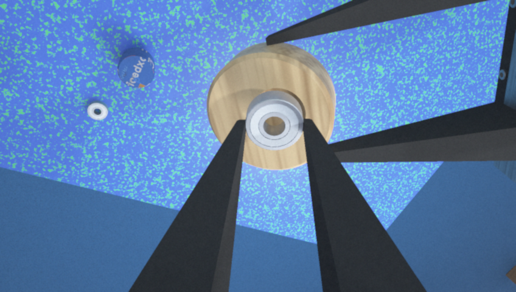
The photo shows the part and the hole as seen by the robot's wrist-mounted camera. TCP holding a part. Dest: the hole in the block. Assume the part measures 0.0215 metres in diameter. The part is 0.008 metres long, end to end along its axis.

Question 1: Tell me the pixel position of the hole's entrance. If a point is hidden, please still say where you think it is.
[278, 113]
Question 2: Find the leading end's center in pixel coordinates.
[274, 116]
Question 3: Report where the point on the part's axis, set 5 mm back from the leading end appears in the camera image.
[274, 122]
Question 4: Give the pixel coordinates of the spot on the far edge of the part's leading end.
[265, 138]
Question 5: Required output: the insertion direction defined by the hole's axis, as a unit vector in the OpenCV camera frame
[0.25, -0.52, 0.82]
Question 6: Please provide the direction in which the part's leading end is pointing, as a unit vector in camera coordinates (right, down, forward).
[0.05, -0.54, 0.84]
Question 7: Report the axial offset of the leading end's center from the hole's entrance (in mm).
8 mm
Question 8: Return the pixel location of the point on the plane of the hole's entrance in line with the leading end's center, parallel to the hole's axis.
[278, 107]
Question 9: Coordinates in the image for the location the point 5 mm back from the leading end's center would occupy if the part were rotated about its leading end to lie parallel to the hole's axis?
[271, 122]
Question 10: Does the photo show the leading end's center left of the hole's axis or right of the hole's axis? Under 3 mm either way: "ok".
ok
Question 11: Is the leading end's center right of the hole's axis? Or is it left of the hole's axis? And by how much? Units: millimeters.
Left, 1 mm
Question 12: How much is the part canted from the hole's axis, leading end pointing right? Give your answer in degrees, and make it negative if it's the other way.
-11.0
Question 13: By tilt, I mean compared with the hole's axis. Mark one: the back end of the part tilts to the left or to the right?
right
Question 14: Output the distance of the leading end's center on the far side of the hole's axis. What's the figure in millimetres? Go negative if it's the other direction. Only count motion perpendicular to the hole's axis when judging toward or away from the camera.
-3
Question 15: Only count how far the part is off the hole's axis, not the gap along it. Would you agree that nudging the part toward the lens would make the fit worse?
Yes
